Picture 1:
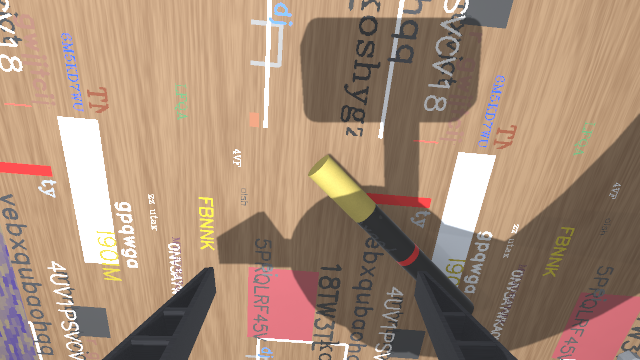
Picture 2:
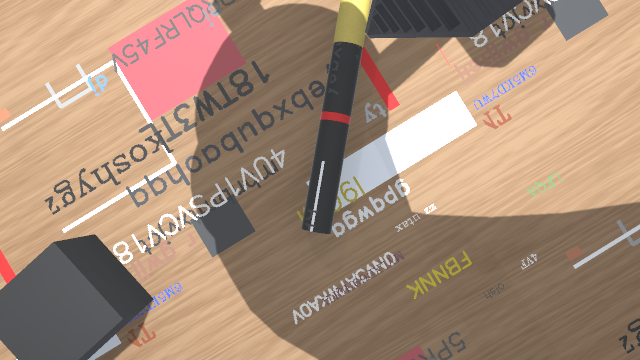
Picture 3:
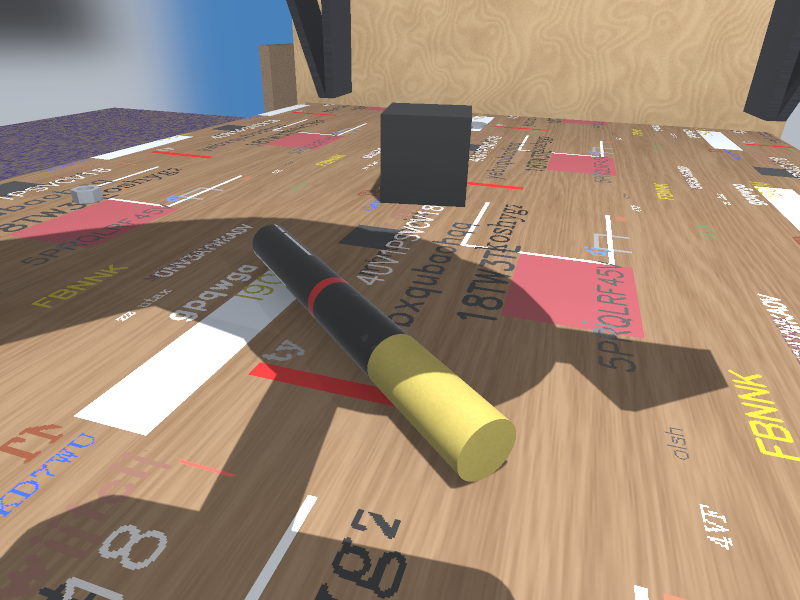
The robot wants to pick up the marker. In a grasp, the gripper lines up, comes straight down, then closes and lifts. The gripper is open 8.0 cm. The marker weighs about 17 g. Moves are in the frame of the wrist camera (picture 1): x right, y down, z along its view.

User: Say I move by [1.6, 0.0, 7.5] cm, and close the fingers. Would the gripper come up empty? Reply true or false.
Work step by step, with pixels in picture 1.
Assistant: Open fingertips: [279, 244] and [407, 246]
Their height above the table: 0.5 cm
Way in: a finger hits the marker at [413, 264].
Answer: true
